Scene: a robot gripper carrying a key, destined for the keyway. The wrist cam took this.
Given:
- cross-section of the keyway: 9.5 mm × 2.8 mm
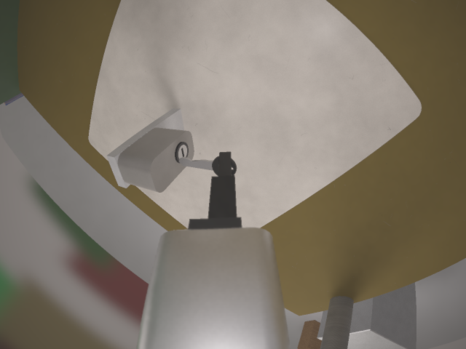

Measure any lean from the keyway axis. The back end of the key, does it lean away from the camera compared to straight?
Yes
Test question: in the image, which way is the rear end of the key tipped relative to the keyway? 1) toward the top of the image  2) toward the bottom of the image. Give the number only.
1
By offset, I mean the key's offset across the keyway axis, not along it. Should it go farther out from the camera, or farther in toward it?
Farther out from the camera, 13.1 mm.
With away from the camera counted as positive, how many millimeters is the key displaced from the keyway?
-13.1 mm
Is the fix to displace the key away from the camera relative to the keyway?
Yes
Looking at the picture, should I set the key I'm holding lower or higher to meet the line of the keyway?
higher
